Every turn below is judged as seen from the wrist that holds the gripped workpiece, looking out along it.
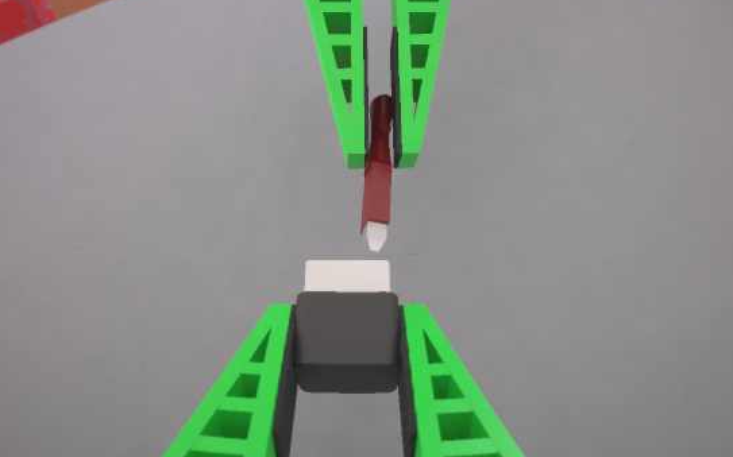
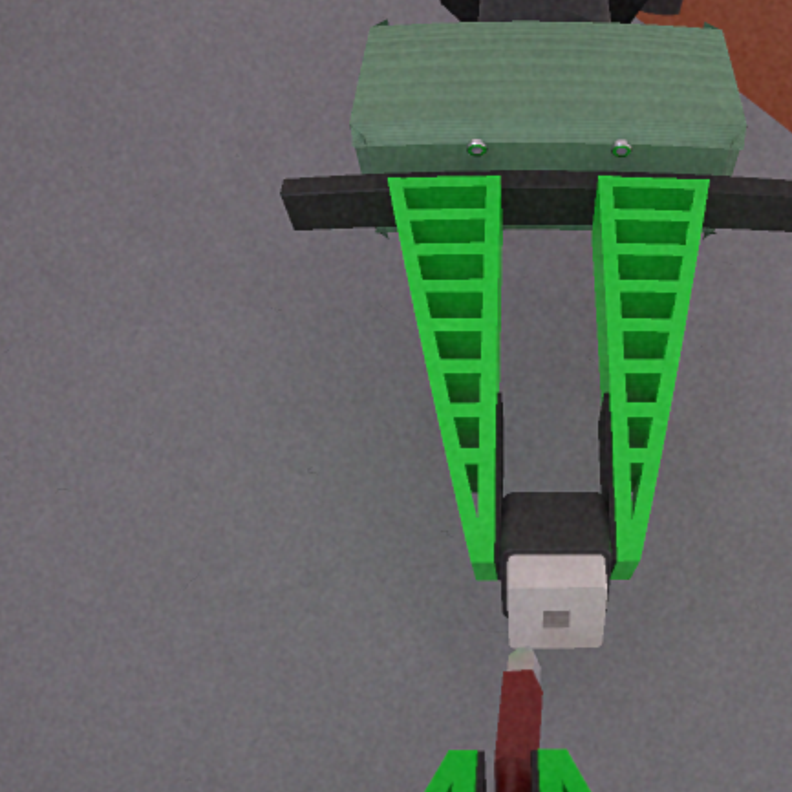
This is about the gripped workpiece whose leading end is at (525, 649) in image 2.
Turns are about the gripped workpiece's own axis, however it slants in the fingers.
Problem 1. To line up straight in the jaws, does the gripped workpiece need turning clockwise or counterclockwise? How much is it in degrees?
clockwise, 15°
